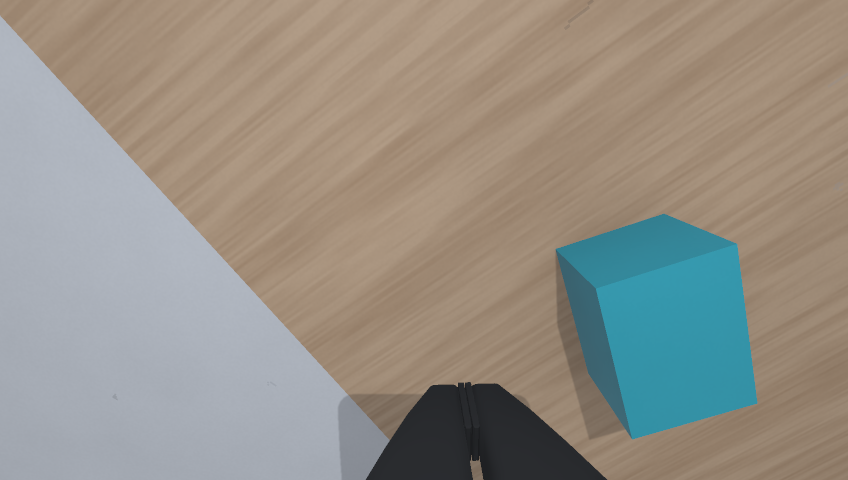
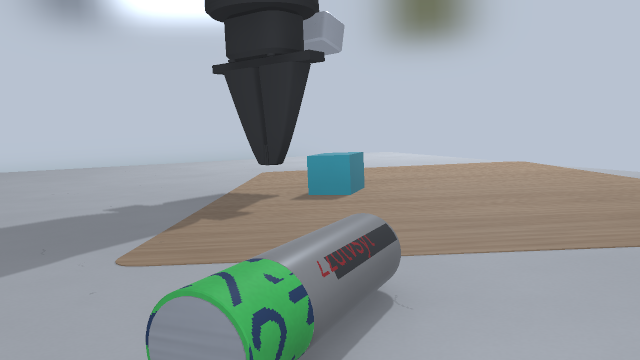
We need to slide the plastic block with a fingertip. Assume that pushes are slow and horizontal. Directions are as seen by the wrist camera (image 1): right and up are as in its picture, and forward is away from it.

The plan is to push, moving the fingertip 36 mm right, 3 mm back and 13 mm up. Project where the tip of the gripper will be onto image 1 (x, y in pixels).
(630, 342)

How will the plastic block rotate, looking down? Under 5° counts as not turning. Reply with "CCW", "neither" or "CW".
neither

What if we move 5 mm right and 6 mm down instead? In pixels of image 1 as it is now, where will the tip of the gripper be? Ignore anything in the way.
(484, 422)

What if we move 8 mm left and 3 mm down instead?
(427, 411)

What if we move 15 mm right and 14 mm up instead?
(530, 337)

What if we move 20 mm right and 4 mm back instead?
(559, 404)
